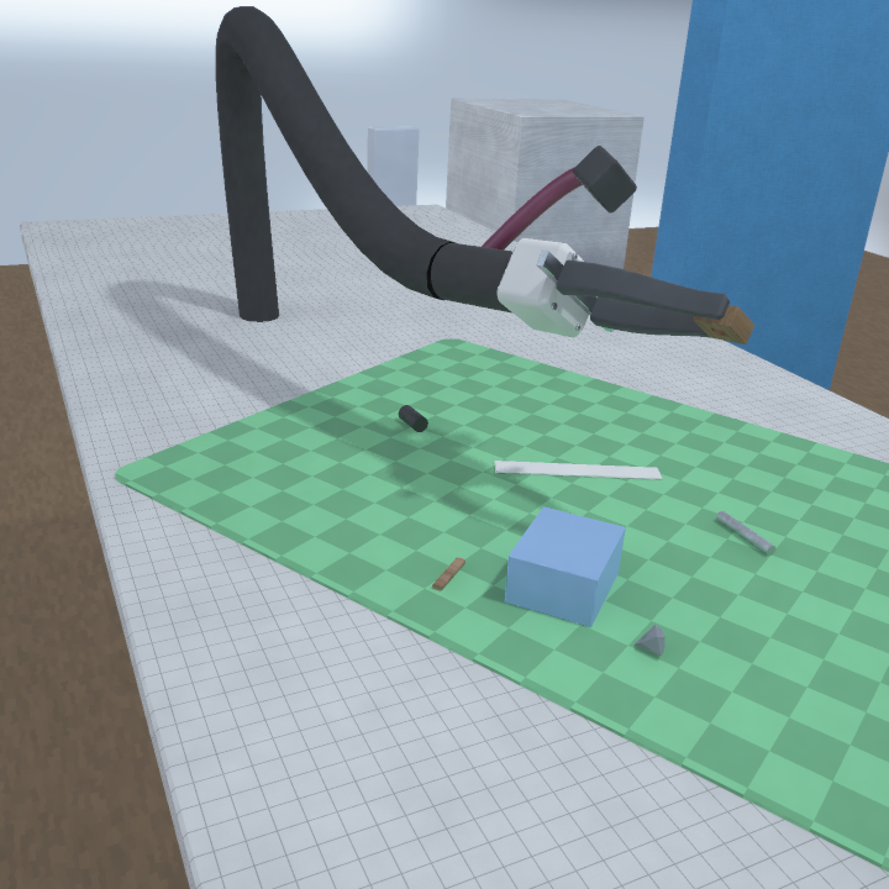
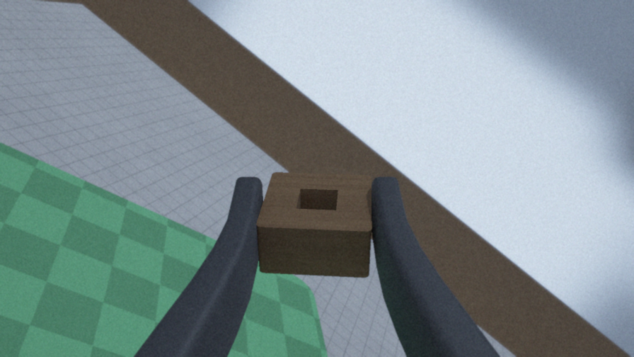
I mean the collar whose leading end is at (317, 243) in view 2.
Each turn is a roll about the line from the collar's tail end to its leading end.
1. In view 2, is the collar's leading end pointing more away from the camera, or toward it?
Away
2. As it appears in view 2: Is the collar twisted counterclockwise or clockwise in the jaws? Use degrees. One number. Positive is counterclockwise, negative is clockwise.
-5
